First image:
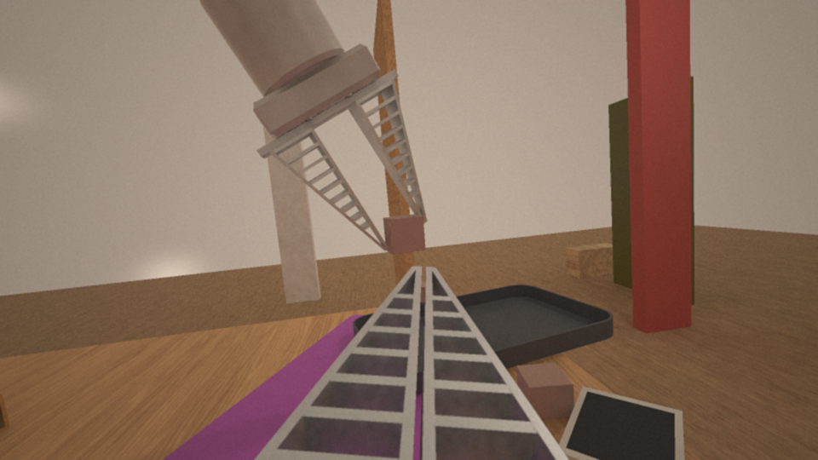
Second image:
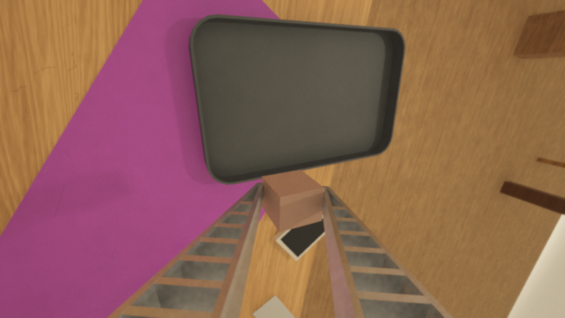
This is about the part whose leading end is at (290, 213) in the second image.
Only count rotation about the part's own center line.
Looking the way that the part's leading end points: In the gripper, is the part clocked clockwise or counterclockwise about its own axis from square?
counterclockwise
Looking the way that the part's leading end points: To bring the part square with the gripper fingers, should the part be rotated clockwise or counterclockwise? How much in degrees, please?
clockwise, 28°
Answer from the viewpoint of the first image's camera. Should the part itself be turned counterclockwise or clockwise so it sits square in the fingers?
counterclockwise
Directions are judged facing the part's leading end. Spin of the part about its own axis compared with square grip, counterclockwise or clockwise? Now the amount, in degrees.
clockwise, 28°
